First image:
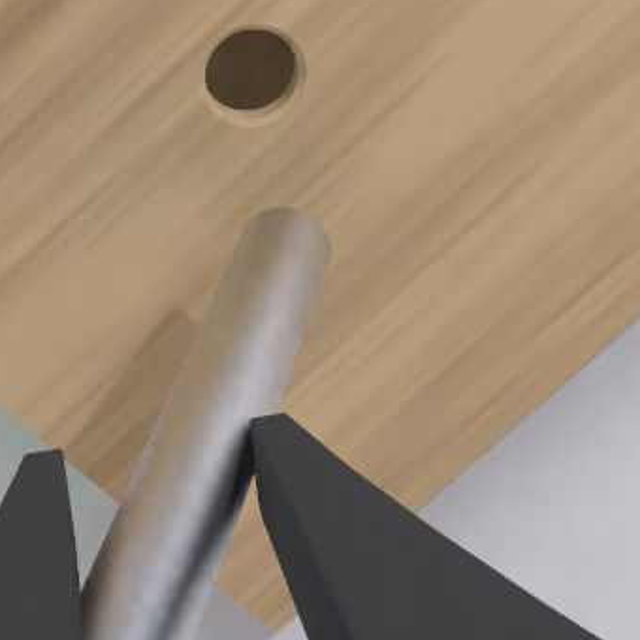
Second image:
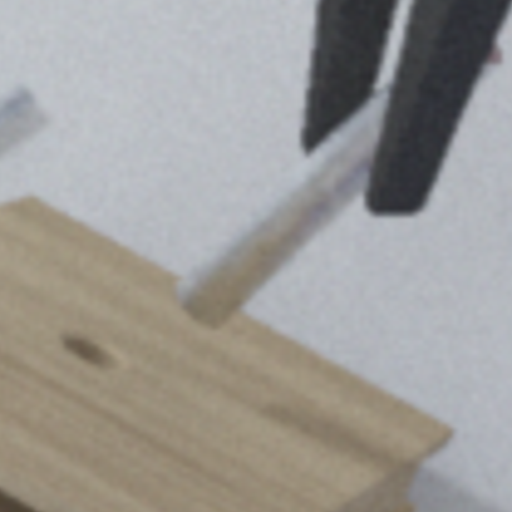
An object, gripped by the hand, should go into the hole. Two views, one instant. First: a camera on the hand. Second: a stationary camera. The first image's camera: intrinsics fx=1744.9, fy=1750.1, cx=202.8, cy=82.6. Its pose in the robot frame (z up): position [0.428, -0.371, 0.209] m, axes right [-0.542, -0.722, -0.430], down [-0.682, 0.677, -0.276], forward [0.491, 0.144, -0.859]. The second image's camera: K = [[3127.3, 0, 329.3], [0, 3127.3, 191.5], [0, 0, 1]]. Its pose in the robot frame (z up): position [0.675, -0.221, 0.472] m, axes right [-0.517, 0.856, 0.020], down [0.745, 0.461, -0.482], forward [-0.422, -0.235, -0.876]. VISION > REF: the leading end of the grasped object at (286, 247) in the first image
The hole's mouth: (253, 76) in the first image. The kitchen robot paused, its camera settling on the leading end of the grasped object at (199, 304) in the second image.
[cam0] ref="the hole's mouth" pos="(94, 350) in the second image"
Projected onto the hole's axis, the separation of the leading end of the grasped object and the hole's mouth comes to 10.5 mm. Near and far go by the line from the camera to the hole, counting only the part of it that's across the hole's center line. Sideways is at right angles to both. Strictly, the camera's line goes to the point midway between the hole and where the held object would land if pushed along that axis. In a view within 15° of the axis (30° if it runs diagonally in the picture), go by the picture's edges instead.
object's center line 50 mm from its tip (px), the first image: (142, 603)
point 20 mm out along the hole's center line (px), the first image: (287, 149)
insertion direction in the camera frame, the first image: [-0.13, -0.34, 0.93]
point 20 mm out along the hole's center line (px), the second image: (147, 232)
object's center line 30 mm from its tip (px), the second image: (327, 183)
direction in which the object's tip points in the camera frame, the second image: [-0.64, 0.61, 0.46]
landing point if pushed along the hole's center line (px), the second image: (172, 364)
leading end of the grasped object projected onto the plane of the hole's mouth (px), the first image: (268, 204)

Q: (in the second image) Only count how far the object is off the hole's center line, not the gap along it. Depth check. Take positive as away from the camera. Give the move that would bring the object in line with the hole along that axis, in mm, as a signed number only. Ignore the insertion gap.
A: -9.0

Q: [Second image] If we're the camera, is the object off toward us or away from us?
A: away from us

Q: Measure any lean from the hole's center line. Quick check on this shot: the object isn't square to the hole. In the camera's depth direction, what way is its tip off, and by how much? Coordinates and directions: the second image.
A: Away from the camera, 16°

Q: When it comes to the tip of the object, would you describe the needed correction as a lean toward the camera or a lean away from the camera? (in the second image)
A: Toward

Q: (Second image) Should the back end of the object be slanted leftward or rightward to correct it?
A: It should be slanted leftward.

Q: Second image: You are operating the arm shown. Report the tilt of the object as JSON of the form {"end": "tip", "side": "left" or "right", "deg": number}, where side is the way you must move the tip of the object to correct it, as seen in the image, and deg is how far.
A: {"end": "tip", "side": "right", "deg": 19}
